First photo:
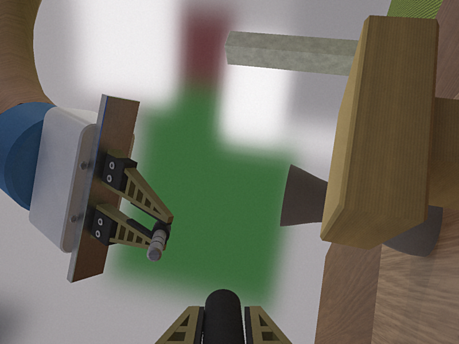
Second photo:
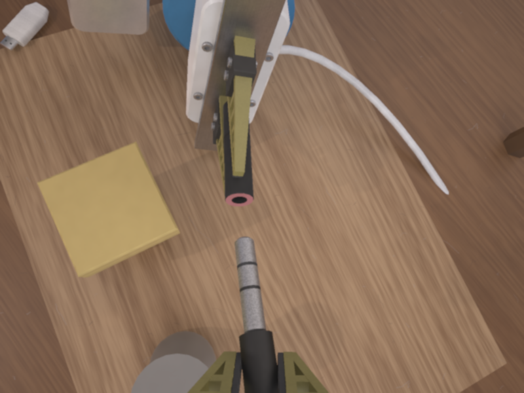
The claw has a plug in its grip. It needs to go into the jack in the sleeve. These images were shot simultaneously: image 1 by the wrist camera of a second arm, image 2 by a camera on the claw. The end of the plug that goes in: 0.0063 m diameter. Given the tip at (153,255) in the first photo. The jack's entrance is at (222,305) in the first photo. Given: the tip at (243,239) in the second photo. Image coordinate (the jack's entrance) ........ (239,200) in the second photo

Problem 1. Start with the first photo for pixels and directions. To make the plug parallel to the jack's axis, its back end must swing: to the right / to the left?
Right

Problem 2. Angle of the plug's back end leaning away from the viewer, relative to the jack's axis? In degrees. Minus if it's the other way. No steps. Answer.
4

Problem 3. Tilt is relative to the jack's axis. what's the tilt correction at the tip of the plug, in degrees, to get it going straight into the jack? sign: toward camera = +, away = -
-4°

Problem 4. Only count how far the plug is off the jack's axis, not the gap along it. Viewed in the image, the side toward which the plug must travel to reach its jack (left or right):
Right
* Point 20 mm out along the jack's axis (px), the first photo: (222,278)
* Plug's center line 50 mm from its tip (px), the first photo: (163,225)
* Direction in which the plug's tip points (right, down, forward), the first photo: [0.11, 0.11, -0.99]
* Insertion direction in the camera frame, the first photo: [0.03, 0.16, -0.99]
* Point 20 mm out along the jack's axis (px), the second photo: (241,244)
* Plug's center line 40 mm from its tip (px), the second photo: (260,372)
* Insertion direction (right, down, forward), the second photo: [-0.06, -0.88, 0.47]
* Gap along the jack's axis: 30.0 mm
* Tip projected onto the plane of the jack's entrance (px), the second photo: (240,161)
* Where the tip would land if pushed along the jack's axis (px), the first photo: (137,290)

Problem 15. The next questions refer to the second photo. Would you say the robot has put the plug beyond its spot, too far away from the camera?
No
